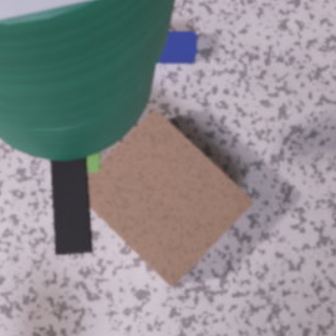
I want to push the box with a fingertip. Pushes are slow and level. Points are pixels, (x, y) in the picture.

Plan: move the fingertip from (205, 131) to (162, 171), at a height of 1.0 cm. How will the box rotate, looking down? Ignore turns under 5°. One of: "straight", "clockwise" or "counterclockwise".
counterclockwise
